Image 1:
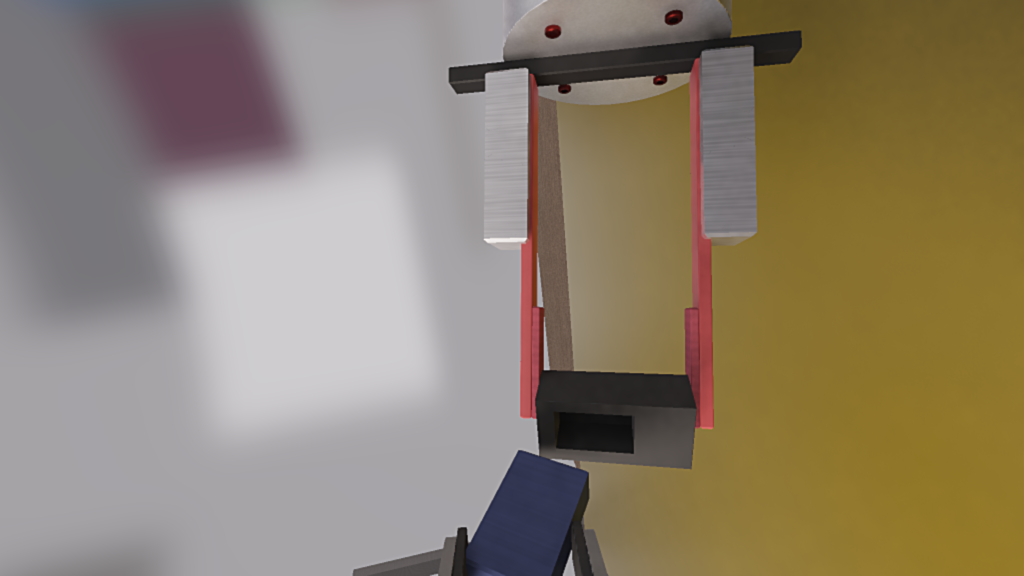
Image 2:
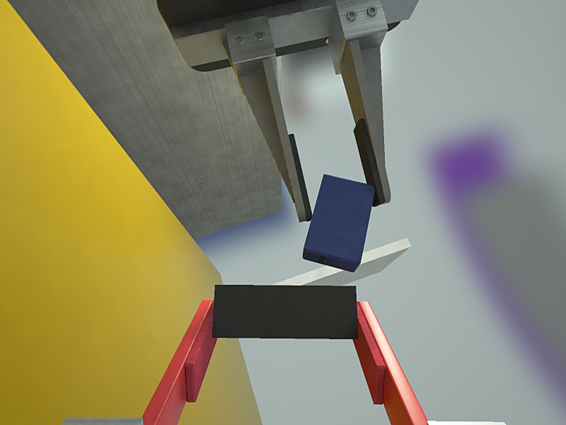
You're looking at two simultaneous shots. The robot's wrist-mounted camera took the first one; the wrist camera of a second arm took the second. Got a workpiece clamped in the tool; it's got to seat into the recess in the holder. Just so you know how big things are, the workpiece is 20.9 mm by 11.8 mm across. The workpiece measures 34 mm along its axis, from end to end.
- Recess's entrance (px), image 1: [593, 432]
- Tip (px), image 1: [554, 471]
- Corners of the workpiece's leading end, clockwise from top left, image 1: [522, 450], [586, 471], [587, 493], [525, 471]
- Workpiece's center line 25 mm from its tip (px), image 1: [518, 554]
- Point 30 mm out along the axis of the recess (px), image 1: [590, 520]
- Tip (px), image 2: [329, 262]
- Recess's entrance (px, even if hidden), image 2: [301, 286]
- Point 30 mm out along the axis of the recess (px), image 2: [300, 203]
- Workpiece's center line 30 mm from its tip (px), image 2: [345, 193]
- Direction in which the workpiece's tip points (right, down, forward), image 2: [-0.27, 0.88, -0.39]
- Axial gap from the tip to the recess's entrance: 9 mm
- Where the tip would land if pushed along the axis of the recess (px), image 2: [330, 287]
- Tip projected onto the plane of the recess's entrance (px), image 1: [557, 447]
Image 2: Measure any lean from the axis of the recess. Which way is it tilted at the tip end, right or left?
left
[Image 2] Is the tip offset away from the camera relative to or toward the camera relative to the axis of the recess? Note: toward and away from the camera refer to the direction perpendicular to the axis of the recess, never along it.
Away
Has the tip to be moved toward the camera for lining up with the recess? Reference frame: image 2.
Yes
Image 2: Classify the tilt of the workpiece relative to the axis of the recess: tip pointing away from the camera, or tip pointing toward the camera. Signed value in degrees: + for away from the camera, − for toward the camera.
-11
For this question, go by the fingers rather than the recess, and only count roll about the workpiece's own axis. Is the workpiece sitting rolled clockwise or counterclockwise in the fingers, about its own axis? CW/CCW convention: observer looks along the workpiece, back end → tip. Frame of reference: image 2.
Counterclockwise
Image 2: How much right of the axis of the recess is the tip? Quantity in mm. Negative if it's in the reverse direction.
+10
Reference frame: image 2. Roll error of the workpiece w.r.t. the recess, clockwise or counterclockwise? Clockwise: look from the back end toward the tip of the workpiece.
Clockwise
